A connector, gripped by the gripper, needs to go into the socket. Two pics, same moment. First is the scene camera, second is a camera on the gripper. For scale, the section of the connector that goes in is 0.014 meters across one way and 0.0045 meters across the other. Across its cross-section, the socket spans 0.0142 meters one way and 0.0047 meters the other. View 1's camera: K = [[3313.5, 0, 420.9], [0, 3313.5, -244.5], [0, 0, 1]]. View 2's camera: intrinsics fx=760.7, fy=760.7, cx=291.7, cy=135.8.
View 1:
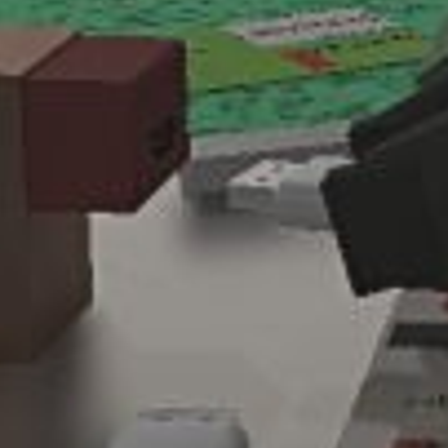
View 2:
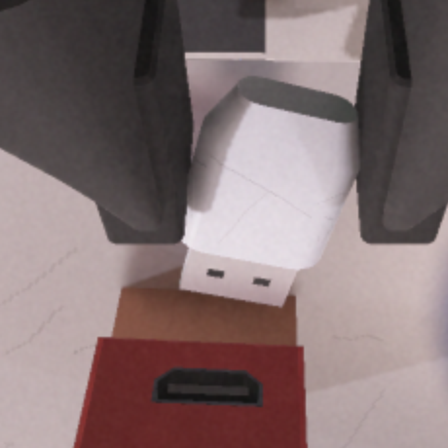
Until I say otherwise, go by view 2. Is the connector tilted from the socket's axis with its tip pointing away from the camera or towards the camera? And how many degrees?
towards, 1.2°
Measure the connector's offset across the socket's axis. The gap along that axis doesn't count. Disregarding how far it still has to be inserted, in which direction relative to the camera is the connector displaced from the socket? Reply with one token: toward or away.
away
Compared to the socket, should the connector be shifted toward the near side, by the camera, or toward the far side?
Toward the near side, 6 mm.
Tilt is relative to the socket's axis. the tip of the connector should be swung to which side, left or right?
right
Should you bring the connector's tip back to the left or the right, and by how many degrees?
The right, 10.9°
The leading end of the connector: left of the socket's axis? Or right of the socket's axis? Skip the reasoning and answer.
right
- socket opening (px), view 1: (163, 139)
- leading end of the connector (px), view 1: (245, 185)
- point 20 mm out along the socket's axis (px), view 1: (286, 142)
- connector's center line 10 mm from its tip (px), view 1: (304, 191)
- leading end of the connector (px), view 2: (231, 286)
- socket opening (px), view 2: (208, 386)
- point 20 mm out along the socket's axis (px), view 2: (213, 291)
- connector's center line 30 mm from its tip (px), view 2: (294, 110)
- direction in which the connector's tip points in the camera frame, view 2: [-0.28, 0.77, 0.57]
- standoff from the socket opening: 14 mm
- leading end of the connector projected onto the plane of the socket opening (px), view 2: (227, 348)
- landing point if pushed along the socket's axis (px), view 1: (160, 183)
